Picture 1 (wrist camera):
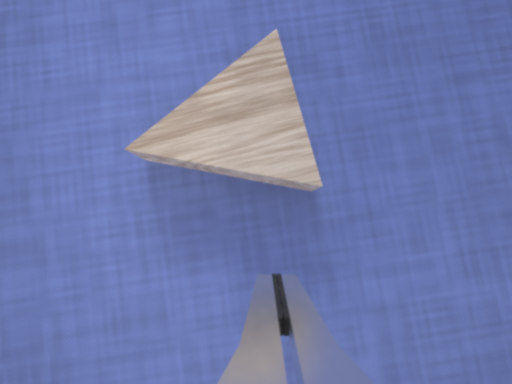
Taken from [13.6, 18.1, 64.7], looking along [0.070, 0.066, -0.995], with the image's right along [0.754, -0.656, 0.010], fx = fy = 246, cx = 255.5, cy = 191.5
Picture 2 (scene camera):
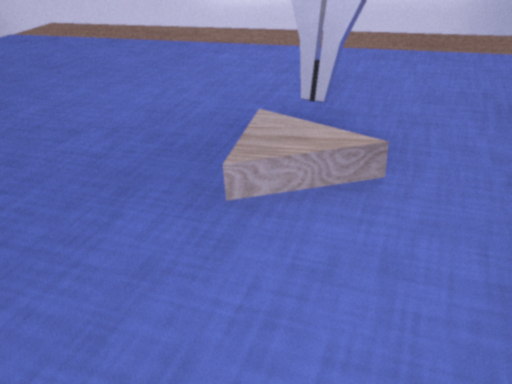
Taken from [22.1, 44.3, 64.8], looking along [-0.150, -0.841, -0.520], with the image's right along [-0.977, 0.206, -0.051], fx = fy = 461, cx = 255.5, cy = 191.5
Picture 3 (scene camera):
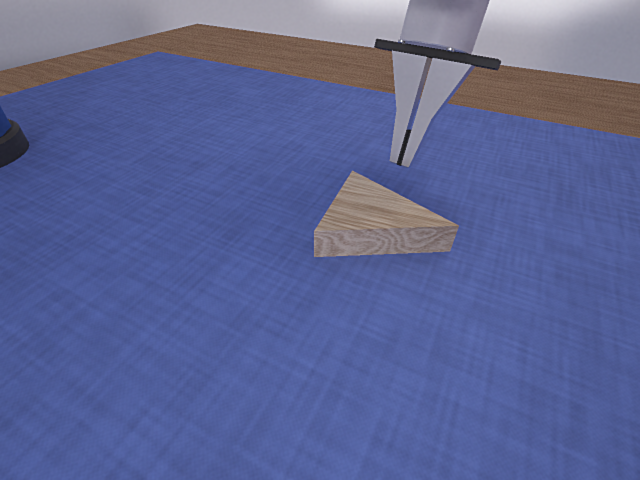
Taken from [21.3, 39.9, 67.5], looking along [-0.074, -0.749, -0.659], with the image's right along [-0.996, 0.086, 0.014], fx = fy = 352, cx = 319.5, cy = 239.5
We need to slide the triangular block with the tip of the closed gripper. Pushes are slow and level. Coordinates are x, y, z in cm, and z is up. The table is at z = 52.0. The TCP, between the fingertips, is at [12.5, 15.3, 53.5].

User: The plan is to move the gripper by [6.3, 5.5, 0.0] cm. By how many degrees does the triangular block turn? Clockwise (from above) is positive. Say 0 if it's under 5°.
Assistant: -48

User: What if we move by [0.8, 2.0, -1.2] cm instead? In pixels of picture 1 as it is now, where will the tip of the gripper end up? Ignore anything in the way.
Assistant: [259, 232]

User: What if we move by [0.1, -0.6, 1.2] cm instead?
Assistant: [290, 299]

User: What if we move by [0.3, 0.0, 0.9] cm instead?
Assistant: [283, 282]

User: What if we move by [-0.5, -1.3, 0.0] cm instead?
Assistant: [286, 311]

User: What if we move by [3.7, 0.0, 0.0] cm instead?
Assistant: [336, 226]
